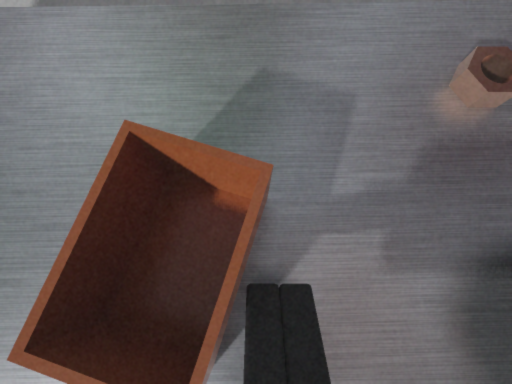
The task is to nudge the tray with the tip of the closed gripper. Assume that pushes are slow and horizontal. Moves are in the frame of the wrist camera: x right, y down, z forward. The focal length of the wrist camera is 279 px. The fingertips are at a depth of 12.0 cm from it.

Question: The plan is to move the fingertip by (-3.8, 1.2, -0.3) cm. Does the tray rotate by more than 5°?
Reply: Yes.

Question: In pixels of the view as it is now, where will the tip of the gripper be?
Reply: (187, 322)

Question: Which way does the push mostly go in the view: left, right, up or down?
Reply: left

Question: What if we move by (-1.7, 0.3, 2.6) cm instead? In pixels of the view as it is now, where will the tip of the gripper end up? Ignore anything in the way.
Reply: (242, 279)

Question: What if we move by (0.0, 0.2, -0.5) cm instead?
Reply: (279, 302)

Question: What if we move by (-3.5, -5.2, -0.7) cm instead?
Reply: (191, 170)

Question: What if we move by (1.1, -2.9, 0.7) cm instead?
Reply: (301, 222)

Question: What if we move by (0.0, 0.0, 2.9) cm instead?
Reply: (273, 272)
